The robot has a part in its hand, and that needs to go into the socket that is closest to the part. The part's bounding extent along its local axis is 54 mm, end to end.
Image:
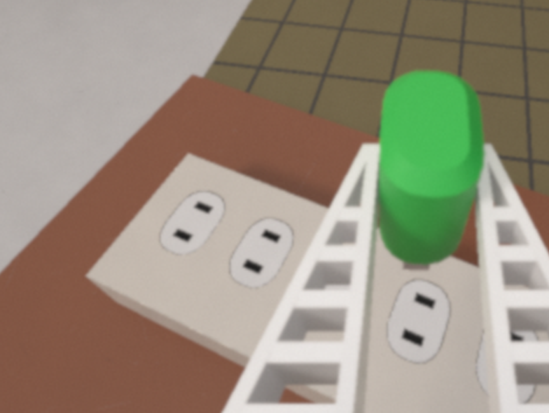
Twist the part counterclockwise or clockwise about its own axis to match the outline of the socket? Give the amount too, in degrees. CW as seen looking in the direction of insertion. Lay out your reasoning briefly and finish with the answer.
Across its leading end, its midline runs from (403, 238) to (428, 239)
Matched to the socket, that would run from (404, 234) to (428, 244)
So it's rolled about 20° counterclockwise
=> clockwise, 20°

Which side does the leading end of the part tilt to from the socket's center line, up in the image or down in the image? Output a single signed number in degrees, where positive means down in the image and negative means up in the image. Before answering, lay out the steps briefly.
Leading end at (416, 239)
50 mm back along its center line: (431, 129)
If it were straight, that would be at (421, 120)
The difference has a component of 8.5 px down in the image
At about 4.83 px/mm, that's 8.5 / 4.83 = 1.8 mm
Its rear end leans asin(1.8 / 50) = 2° that way, so its leading end points up in the image
=> -2

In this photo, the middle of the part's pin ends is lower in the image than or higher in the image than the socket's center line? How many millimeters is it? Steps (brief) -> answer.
Leading end at (416, 239), socket at (419, 318)
Gap along the axis ≈ 85.8 mm
Pushed straight in, it lands at (412, 337)
Its miss has a component of 19.0 px down in the image
Scale that way ≈ 3.17 px/mm
Offset = 19.0 / 3.17 = 6.0 mm
=> lower, 6.0 mm

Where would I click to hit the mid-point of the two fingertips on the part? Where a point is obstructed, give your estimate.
(427, 153)

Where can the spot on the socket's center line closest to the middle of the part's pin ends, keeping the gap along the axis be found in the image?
(426, 215)
